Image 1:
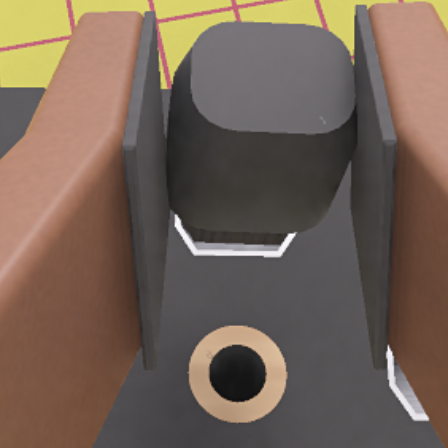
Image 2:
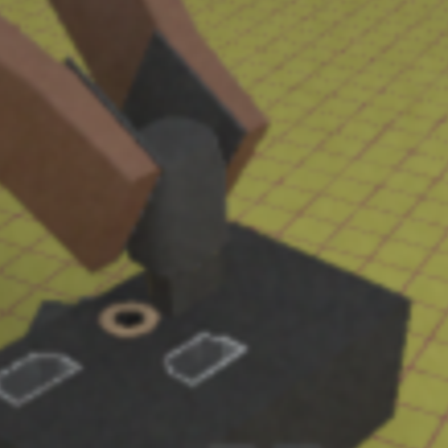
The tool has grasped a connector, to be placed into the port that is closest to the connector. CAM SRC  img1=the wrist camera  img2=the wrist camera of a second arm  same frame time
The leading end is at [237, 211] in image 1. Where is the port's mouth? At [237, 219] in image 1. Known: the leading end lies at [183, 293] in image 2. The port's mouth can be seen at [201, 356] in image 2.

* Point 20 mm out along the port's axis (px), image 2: [199, 263]
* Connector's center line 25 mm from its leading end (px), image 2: [169, 167]
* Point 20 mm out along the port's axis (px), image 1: [240, 145]
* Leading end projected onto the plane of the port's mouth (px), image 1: [235, 251]

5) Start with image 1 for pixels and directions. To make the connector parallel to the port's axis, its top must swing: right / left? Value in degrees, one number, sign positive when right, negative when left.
-5

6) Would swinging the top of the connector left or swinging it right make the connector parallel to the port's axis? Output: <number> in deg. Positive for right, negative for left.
-5
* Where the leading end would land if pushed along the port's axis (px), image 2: [185, 347]

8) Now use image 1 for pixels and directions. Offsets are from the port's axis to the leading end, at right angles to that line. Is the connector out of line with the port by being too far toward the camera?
Yes

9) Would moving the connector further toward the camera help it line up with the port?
No

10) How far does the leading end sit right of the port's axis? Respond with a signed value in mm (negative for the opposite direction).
0.0

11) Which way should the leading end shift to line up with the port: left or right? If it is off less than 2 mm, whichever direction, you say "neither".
neither
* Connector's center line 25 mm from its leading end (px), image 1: [265, 102]
